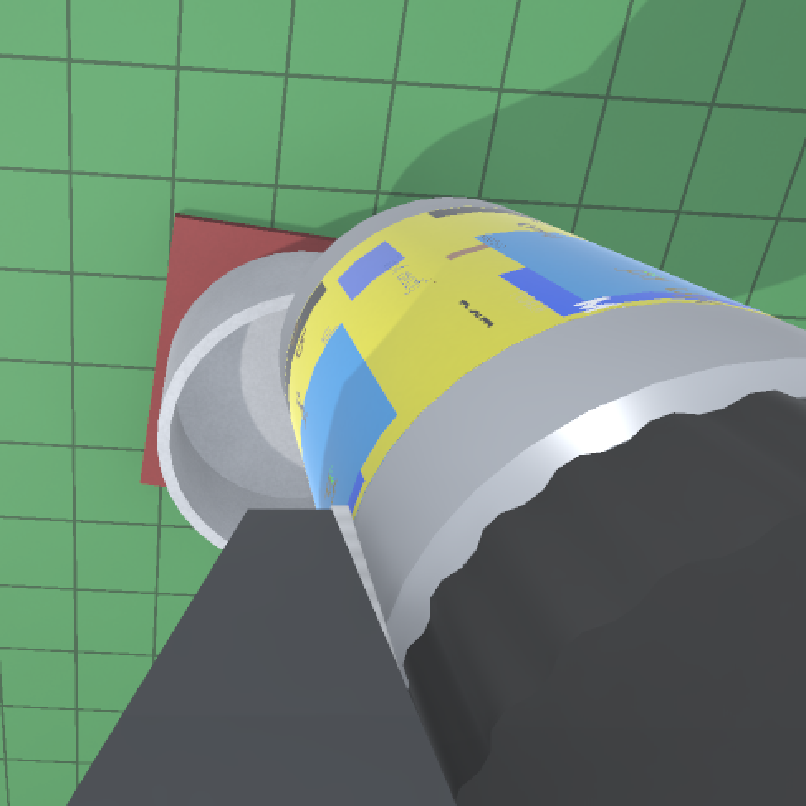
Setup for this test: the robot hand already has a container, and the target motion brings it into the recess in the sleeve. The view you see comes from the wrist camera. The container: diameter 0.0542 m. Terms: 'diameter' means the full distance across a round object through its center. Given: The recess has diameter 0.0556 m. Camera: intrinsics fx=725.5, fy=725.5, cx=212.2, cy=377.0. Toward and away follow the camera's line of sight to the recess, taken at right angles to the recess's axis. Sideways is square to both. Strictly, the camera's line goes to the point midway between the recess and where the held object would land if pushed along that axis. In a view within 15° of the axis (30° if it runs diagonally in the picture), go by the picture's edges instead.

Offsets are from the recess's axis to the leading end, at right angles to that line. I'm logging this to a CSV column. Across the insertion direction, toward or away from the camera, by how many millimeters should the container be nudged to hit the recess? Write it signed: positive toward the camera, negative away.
-8.7
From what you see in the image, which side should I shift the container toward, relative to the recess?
The left
